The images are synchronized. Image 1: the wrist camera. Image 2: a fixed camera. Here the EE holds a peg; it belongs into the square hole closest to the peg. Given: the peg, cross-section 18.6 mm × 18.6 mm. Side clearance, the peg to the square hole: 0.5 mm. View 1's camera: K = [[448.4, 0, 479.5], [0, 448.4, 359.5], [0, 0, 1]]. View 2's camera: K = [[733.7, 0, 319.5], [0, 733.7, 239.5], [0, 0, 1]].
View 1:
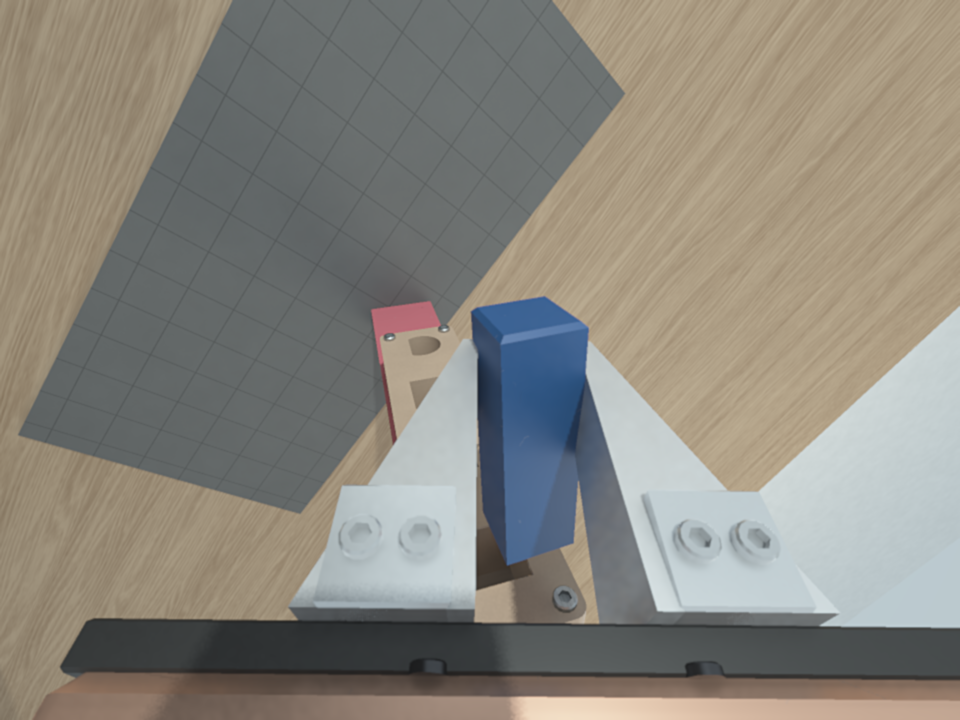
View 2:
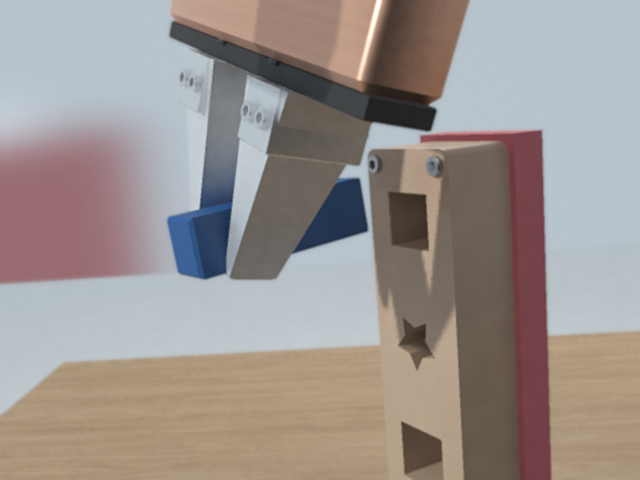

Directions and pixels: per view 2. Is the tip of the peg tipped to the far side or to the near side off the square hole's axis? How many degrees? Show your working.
If it were straight, the peg would be seen about 54° from end-on
It's seen about 56° from end-on
Its tail end leans 56 - 54 = 2° to the far side, so its tip points to the near side
Final answer: Near side, 2°
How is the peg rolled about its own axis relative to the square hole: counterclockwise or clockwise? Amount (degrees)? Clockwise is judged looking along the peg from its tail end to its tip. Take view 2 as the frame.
Counterclockwise, 3°
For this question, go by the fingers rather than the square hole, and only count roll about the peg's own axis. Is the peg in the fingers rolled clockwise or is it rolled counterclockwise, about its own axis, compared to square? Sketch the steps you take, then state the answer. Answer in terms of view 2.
Across its tip, its midline runs from [346, 180] to [354, 226]
Square in the fingers, that would run from [351, 181] to [349, 225]
So it's rolled about 18° counterclockwise
Final answer: Counterclockwise
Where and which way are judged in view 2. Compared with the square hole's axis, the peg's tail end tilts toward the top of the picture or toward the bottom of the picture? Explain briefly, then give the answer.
Tip at [350, 203]
50 mm back along its center line: [221, 237]
If it were straight, that would be at [220, 226]
The difference has a component of 11.6 px toward the bottom of the picture
At about 3.23 px/mm, that's 11.6 / 3.23 = 3.6 mm
Its tail end leans asin(3.6 / 50) = 4° that way, so its tip points toward the top of the picture
Final answer: Down
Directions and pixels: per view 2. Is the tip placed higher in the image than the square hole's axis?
Yes
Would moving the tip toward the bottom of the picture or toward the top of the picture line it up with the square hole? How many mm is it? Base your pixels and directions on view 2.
Down, 9.7 mm
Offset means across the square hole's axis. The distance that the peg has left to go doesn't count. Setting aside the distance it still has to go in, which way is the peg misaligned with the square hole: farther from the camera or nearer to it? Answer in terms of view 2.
Farther
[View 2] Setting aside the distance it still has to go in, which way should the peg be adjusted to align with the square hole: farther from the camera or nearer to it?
Nearer
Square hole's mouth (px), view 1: [490, 553]
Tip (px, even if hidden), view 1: [526, 530]
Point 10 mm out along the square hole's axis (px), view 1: [489, 532]
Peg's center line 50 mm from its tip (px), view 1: [526, 369]
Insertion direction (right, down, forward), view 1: [0.03, 0.85, 0.53]
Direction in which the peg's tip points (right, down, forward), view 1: [0.05, 0.89, 0.46]
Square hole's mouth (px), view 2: [408, 221]
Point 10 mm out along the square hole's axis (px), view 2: [386, 225]
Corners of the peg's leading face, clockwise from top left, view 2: [333, 180], [360, 180], [368, 227], [341, 226]
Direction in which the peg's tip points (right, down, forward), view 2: [0.82, -0.24, 0.52]
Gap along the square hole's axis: 18.4 mm
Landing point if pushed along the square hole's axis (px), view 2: [391, 196]
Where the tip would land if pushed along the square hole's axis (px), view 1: [524, 570]
